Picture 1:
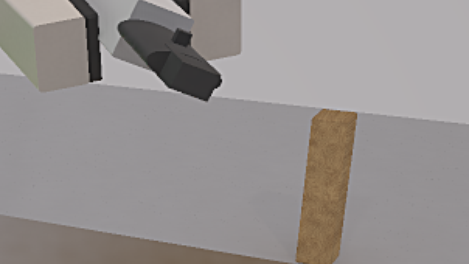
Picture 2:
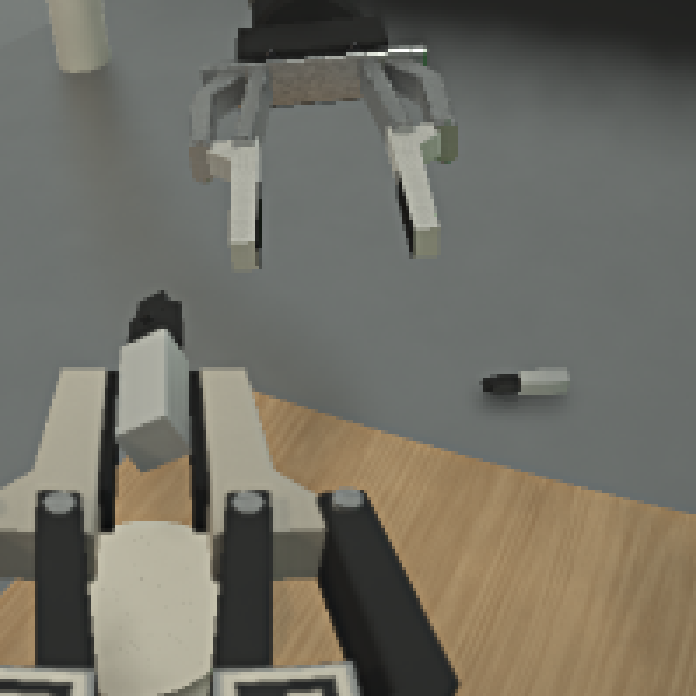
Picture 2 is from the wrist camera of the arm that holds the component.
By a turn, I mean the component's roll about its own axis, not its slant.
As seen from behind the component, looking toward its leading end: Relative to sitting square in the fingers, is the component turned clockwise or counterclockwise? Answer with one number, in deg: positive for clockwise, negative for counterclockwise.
-30

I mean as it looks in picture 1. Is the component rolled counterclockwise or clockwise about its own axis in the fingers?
clockwise
